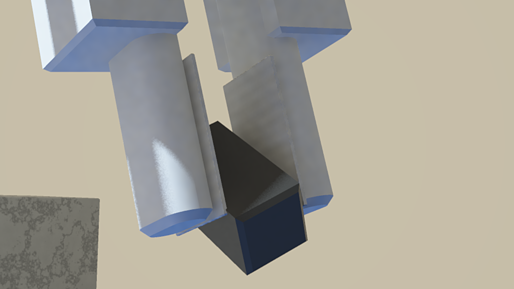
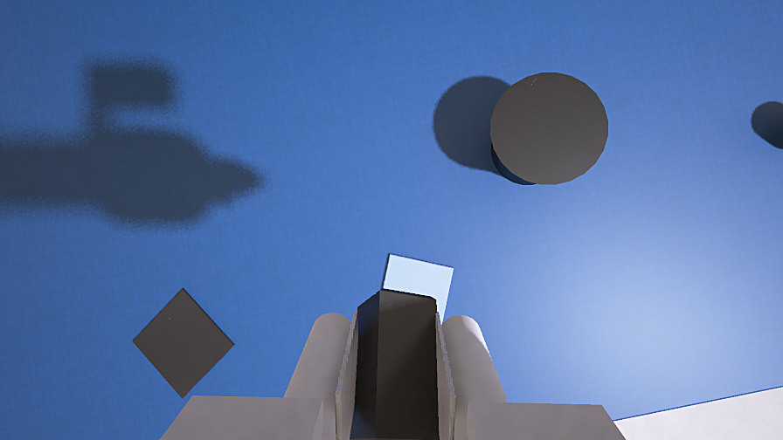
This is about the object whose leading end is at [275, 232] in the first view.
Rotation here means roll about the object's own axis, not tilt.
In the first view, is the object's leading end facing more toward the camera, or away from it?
toward

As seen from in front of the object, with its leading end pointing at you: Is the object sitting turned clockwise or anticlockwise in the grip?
anticlockwise

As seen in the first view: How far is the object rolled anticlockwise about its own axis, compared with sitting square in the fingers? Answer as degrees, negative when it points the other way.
25
